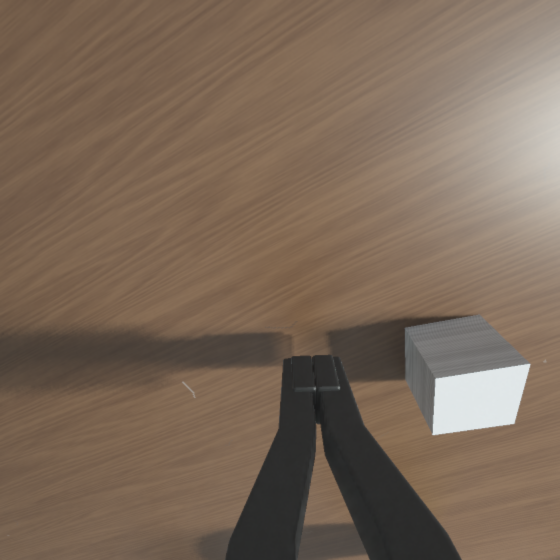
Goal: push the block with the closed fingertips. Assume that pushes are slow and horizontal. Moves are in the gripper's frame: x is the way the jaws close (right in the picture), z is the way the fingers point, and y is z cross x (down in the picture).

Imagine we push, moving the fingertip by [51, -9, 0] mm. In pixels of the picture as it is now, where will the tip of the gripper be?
[447, 350]

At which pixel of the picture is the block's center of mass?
[456, 373]

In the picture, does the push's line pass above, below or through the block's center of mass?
Above it

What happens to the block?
It slides, and turns clockwise by about 40° (seen from above).
